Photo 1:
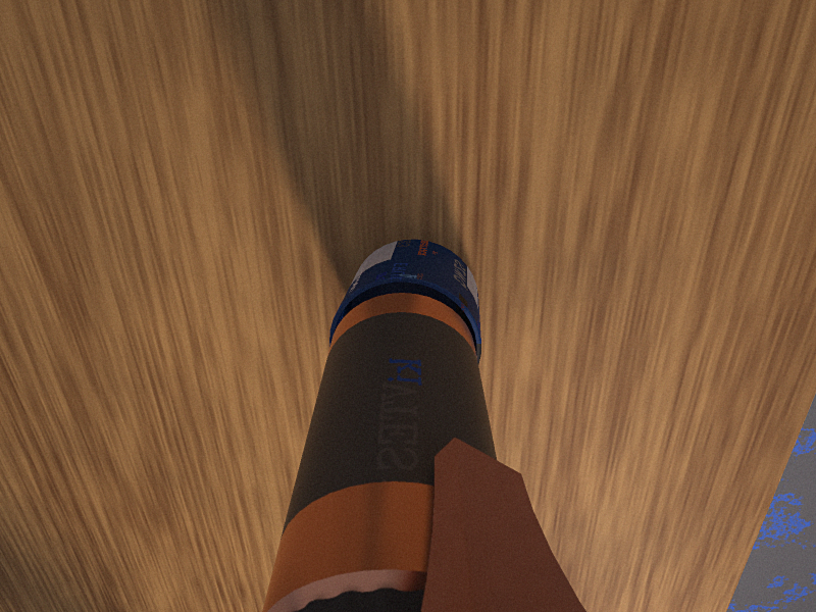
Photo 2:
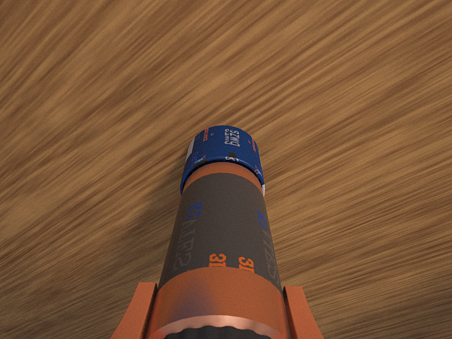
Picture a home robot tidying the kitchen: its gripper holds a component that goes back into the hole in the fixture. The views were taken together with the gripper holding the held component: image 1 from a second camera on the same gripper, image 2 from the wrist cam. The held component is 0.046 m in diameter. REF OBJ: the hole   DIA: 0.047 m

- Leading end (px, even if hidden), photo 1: (402, 352)
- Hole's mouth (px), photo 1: (404, 348)
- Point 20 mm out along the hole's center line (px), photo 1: (396, 383)
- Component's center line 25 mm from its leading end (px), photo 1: (401, 404)
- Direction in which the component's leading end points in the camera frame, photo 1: [0.01, -0.49, 0.87]
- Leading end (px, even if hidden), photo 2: (223, 195)
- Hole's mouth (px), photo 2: (222, 192)
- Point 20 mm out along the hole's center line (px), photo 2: (221, 217)
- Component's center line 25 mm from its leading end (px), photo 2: (222, 223)
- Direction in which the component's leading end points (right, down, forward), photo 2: [0.01, -0.49, 0.87]
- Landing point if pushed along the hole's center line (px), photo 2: (223, 192)
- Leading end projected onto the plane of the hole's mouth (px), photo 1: (403, 348)
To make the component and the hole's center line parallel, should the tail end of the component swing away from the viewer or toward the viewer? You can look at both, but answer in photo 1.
Toward
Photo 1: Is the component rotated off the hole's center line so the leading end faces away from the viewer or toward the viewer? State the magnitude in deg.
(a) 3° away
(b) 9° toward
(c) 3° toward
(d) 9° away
c
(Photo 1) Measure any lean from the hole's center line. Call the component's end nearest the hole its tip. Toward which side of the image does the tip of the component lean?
Left
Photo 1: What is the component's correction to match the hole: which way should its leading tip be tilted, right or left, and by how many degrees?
Right, 6 degrees
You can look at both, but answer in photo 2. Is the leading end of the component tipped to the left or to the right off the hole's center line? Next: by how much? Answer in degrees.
0°
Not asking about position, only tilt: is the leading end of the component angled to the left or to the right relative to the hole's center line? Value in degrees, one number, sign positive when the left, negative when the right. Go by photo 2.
0
